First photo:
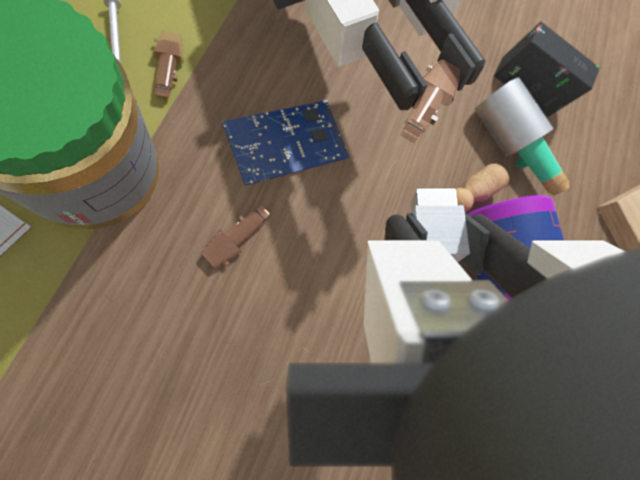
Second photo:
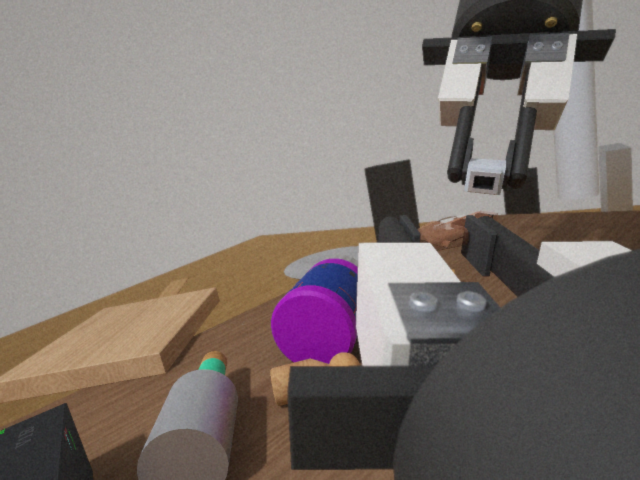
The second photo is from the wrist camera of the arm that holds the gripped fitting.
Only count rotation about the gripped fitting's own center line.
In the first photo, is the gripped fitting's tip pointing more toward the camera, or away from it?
toward
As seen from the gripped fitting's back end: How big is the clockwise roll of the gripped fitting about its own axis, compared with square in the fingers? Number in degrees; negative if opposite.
-10
